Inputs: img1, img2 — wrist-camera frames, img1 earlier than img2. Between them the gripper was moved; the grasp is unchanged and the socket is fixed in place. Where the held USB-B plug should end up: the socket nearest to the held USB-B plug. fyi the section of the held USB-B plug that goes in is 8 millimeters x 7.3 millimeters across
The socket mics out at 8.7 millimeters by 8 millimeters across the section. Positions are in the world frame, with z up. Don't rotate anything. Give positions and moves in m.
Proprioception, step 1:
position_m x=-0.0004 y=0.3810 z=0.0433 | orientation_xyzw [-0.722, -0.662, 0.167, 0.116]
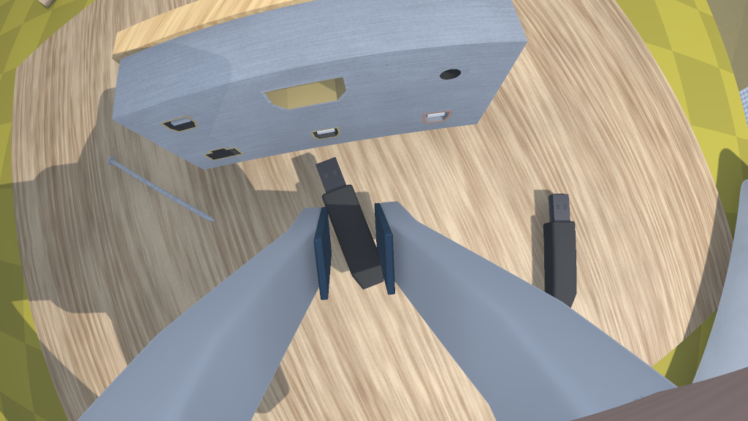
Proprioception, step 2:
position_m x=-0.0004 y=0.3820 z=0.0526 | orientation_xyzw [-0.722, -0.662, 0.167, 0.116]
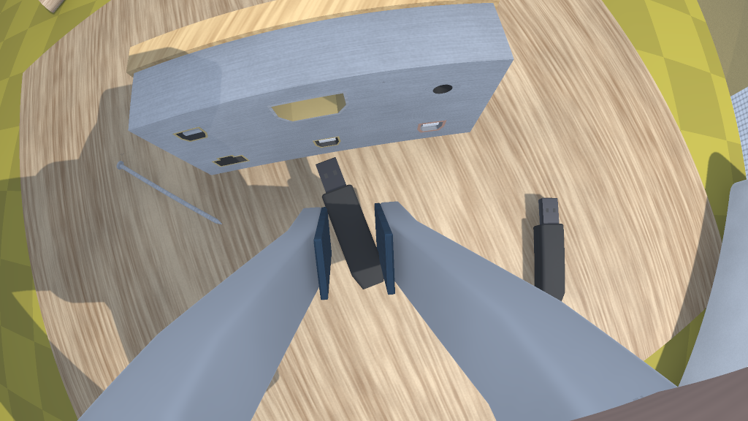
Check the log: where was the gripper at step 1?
x=-0.0004 y=0.3810 z=0.0433
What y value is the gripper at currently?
0.3820
